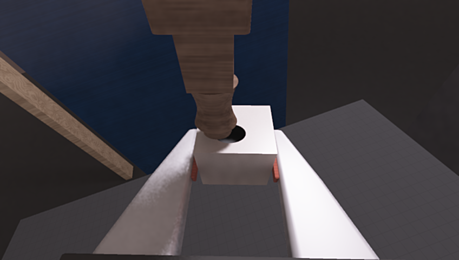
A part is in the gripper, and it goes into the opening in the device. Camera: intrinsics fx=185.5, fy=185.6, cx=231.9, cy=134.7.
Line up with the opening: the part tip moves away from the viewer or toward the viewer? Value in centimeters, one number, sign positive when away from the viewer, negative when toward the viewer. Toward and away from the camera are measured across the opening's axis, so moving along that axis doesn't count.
-0.13
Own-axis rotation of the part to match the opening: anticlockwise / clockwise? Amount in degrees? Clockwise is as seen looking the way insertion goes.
0.0 deg
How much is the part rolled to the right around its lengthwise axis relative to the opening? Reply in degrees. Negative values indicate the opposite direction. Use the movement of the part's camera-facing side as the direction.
0.0
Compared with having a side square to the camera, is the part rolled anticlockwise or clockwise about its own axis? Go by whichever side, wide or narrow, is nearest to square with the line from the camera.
Clockwise
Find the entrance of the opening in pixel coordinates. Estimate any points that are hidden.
(229, 133)
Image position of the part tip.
(217, 131)
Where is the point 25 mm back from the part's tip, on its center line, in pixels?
(212, 89)
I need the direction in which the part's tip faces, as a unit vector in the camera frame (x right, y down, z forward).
[0.01, 0.62, 0.78]
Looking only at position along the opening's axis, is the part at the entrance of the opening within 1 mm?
Yes
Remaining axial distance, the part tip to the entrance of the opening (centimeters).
0.03 cm
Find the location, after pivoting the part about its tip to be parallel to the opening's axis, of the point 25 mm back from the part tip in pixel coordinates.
(212, 89)
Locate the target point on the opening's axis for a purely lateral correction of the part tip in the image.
(229, 132)
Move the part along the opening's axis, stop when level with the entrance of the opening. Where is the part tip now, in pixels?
(217, 132)
